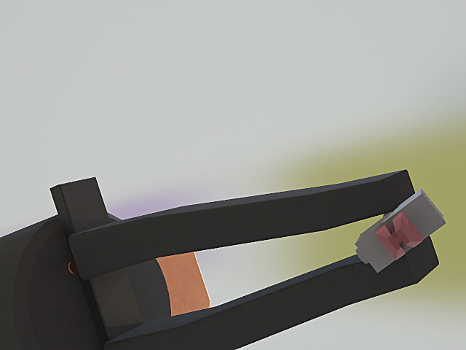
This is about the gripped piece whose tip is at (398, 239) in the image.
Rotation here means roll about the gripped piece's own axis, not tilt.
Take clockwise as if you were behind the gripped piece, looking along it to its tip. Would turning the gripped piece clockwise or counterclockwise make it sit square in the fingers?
Counterclockwise

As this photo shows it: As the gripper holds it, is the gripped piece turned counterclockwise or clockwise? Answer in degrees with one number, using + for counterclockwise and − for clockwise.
19

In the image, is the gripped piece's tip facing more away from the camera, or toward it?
Toward

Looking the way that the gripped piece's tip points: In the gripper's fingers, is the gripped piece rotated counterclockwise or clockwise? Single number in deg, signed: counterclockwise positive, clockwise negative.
-19
